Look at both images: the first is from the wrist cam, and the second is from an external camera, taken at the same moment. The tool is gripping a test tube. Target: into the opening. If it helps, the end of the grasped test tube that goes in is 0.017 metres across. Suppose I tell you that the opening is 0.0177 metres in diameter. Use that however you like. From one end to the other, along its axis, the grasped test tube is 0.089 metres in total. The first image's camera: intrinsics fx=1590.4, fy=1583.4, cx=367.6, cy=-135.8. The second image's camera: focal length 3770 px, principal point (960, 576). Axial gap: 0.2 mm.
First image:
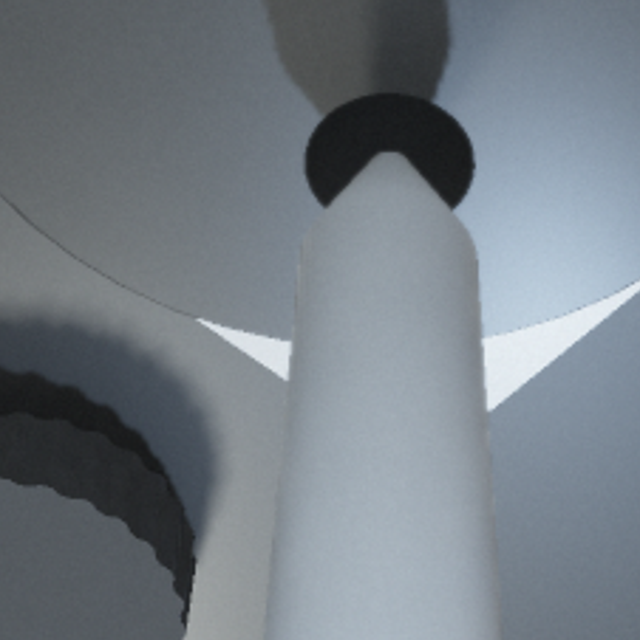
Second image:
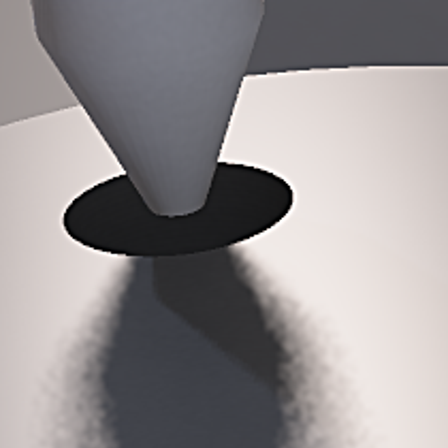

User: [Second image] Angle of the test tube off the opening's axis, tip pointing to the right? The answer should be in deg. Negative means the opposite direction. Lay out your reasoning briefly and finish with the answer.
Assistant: Tip at (177, 204)
10 mm back along its center line: (159, 84)
If it were straight, that would be at (159, 84)
The difference has a component of 0.1 px to the right
At about 13.38 px/mm, that's 0.1 / 13.38 = 0.0 mm
Its back end leans asin(0.0 / 10) = 0° that way
=> 0
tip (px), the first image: (389, 168)
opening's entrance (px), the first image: (389, 164)
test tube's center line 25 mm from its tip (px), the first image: (387, 335)
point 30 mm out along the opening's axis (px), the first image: (386, 371)
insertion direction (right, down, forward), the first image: [0.02, -0.42, 0.91]
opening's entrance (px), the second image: (178, 208)
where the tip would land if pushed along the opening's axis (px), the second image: (177, 206)
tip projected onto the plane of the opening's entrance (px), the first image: (389, 167)
